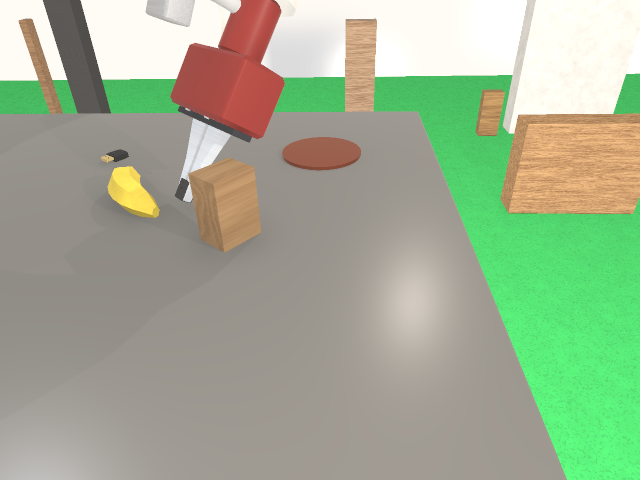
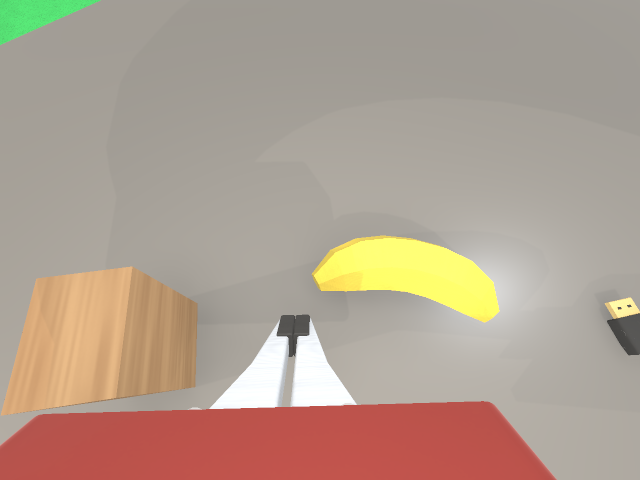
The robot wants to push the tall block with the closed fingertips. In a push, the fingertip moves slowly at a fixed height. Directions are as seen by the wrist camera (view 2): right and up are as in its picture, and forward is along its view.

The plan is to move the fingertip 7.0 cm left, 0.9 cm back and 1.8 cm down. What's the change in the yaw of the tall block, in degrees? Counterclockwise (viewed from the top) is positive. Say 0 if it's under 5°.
-55
